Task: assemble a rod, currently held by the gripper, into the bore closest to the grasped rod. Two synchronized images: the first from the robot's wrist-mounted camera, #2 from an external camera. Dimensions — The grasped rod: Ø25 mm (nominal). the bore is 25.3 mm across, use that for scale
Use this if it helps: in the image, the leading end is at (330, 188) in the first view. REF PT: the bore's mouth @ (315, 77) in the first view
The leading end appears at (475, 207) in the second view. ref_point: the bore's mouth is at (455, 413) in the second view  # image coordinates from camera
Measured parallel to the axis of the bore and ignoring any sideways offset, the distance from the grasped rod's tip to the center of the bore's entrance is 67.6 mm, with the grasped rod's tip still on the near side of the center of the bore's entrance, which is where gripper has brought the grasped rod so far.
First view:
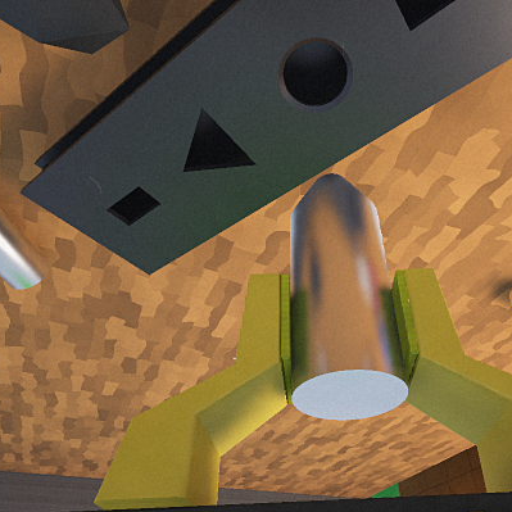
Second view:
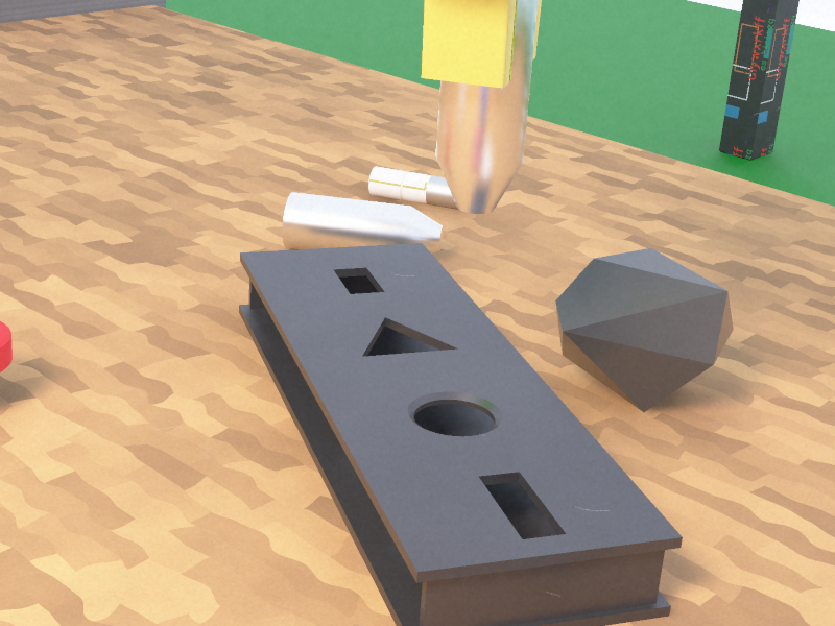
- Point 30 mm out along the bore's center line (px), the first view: (320, 121)
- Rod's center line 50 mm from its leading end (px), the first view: (343, 326)
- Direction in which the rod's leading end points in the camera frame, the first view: [-0.04, -0.81, 0.58]
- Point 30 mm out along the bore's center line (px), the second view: (462, 324)
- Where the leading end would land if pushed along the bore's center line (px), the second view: (457, 415)
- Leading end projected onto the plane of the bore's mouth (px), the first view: (318, 75)

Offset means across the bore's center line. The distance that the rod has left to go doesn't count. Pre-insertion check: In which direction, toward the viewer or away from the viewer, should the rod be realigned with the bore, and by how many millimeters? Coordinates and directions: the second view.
Away from the viewer, 1.2 mm

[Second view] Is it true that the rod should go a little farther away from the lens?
Yes

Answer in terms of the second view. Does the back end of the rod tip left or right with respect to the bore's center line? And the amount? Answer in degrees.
0°

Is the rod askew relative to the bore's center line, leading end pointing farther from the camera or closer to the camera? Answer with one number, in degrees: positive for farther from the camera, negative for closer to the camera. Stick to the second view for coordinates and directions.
-1
